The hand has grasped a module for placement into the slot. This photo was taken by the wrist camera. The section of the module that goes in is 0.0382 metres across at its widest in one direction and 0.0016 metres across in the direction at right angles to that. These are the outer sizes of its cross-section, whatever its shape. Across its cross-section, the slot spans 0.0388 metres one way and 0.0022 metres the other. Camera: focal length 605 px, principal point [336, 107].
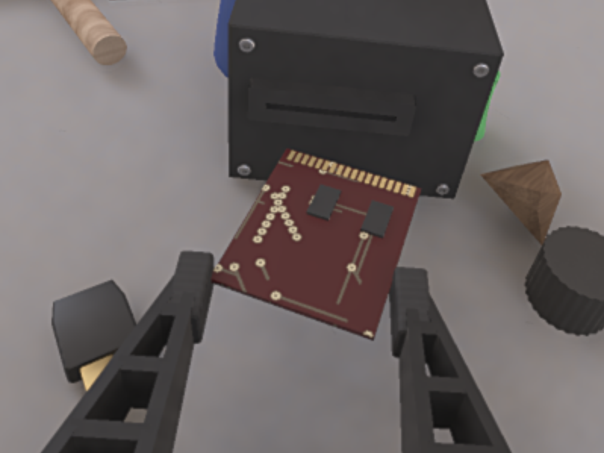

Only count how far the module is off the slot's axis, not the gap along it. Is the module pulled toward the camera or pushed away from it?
pushed
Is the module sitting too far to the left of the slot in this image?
No
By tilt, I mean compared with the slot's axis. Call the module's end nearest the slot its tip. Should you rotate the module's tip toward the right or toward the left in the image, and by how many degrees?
Toward the left, 17°
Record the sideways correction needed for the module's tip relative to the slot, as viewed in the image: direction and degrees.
Left, 17°
